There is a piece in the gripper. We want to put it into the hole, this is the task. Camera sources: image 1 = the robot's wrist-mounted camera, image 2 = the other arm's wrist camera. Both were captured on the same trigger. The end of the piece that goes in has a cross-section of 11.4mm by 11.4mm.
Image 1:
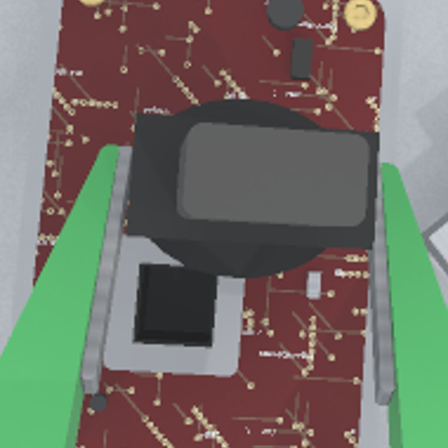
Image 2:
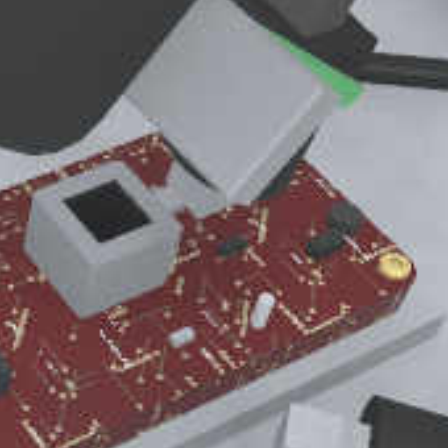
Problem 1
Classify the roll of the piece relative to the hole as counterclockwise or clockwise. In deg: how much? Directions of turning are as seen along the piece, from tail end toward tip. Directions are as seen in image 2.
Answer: 1° counterclockwise
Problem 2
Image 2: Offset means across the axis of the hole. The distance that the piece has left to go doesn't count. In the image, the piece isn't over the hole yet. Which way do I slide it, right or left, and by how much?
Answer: Left, 17.7 mm
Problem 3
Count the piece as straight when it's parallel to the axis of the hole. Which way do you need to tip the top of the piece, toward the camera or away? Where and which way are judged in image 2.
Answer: away
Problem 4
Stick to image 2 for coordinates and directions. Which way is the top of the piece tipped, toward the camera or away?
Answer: toward
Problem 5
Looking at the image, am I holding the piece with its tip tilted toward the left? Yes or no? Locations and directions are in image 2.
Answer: Yes
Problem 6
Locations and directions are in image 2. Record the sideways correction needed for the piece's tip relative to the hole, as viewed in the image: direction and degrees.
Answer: Right, 4°
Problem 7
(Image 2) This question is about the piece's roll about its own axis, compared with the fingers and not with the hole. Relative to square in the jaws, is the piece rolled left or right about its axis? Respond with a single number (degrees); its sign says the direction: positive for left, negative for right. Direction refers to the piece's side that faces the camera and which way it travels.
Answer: 0
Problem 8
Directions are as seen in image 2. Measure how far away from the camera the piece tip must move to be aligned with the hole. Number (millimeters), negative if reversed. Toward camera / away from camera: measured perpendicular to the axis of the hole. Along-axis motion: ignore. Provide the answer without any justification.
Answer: -10.6
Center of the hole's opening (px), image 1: (176, 305)
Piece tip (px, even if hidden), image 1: (220, 195)
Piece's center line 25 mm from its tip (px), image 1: (233, 191)
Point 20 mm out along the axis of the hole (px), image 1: (169, 315)
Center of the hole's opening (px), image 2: (107, 211)
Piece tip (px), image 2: (202, 192)
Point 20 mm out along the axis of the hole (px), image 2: (125, 142)
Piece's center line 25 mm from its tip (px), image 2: (239, 112)
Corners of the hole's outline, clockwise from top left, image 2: (65, 201), (114, 182), (149, 221), (100, 241)
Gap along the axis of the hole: 2.2 mm
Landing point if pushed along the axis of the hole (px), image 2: (200, 199)
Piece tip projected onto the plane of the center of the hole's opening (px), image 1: (220, 196)
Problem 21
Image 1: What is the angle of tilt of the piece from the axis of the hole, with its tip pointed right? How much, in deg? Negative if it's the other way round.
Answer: -5
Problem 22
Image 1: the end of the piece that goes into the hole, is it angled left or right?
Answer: left
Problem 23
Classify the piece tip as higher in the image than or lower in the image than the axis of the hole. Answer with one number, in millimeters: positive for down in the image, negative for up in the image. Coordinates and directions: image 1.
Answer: -19.2
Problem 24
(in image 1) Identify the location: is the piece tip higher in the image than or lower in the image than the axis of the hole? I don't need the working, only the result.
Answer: Higher
